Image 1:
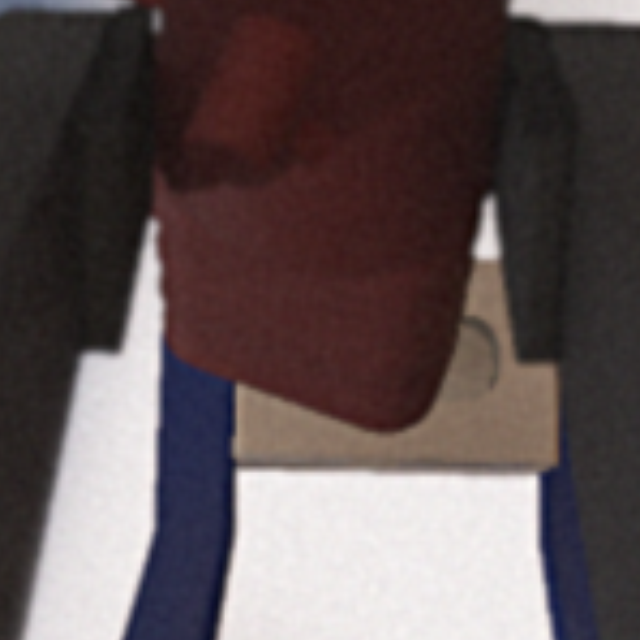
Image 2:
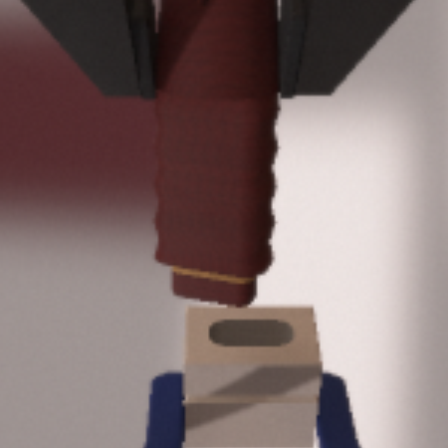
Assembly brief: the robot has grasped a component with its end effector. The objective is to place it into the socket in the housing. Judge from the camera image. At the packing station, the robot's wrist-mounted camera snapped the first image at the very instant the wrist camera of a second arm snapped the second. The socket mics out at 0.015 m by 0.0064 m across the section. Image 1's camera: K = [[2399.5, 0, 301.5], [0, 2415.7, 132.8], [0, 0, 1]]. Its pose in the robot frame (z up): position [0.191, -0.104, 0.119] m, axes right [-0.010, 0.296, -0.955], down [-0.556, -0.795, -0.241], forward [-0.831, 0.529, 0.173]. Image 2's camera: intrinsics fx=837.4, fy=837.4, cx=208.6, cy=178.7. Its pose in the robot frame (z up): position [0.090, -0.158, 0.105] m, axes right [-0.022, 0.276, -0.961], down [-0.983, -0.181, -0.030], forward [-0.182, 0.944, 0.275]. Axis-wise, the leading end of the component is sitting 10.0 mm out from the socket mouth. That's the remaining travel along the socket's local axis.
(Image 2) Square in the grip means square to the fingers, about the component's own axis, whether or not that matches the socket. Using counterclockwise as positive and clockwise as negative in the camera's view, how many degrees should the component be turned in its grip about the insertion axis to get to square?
+19.5°
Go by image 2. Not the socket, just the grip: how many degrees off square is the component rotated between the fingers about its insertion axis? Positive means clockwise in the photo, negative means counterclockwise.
19.5°
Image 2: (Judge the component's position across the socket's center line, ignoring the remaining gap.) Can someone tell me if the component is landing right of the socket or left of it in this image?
It's landing left of it.
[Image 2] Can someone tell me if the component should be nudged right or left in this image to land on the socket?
It should be nudged right.
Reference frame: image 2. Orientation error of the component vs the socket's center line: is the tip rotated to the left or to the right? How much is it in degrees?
Left, 0.1°
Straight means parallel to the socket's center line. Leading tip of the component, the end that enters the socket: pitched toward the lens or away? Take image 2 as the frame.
Toward the lens
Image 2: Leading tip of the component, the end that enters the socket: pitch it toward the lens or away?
Away
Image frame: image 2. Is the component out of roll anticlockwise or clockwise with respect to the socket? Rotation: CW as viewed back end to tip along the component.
Clockwise
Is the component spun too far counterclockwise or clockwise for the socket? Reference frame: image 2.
Clockwise
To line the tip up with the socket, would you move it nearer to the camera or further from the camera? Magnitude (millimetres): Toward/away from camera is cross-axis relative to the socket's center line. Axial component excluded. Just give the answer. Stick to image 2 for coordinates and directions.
Further, 1.6 mm
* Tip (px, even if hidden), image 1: (307, 359)
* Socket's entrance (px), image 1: (398, 356)
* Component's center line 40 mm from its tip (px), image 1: (324, 99)
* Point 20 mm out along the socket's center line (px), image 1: (411, 326)
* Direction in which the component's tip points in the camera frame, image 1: [-0.02, 0.43, 0.90]
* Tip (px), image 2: (213, 294)
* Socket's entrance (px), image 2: (251, 332)
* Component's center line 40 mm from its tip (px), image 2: (217, 58)
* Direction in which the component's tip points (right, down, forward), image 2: [-0.01, 0.95, 0.32]
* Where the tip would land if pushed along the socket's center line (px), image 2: (213, 338)
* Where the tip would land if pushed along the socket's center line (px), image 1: (306, 372)
